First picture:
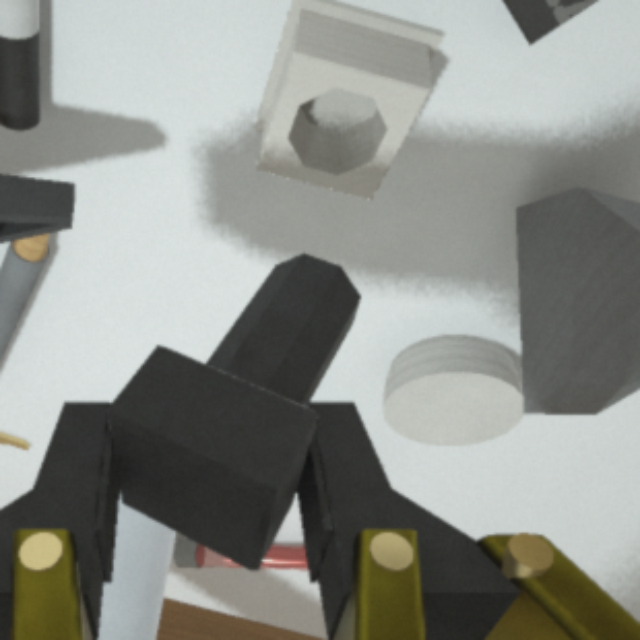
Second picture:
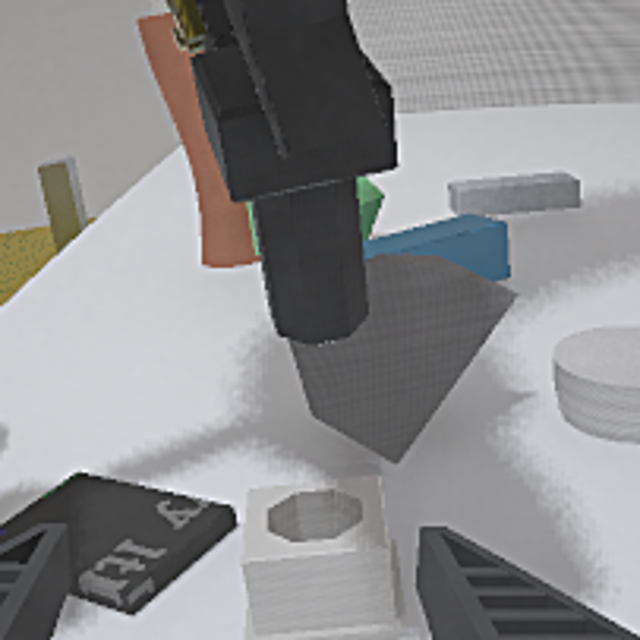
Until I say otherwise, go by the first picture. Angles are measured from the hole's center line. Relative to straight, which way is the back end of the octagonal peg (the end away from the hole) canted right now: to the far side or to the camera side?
Camera side
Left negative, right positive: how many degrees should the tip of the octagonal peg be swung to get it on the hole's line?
-19°
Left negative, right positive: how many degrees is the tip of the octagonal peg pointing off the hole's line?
19°
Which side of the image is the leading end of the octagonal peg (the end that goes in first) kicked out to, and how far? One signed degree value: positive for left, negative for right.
-19°
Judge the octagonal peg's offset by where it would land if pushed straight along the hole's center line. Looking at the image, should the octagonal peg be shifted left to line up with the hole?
No
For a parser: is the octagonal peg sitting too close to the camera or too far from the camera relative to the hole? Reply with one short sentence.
It is too far from the camera.
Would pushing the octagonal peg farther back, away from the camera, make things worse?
Yes
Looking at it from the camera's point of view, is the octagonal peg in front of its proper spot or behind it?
behind
